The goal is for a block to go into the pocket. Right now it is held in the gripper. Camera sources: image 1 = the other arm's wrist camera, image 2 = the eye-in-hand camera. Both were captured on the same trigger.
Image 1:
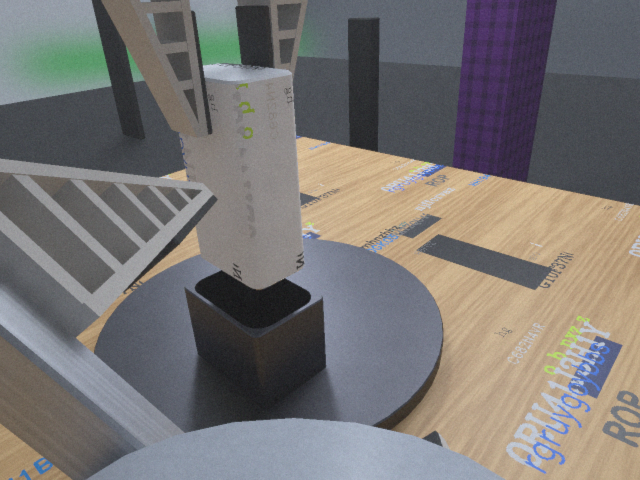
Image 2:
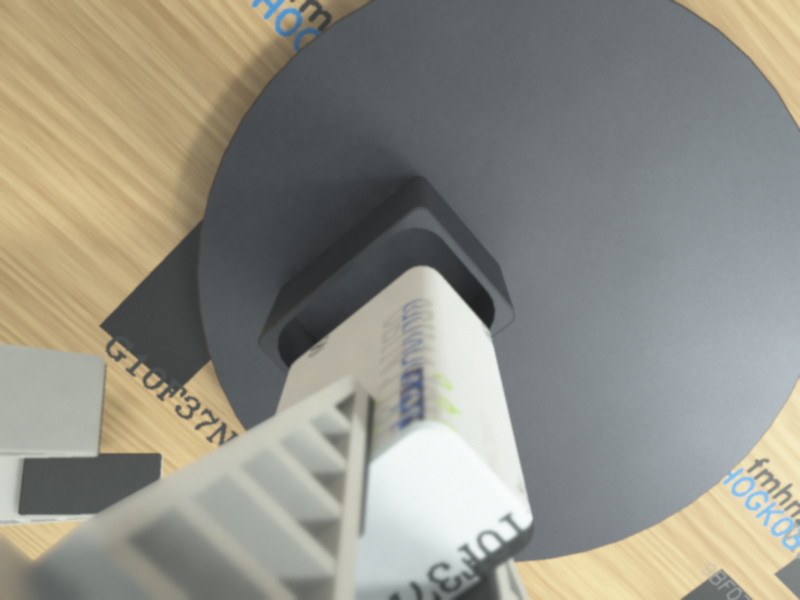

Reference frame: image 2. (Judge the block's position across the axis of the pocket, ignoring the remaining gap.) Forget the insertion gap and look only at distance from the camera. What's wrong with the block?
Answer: Too far from the camera.

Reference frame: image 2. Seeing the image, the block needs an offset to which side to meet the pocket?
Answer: The left

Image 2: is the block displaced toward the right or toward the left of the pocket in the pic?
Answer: toward the right
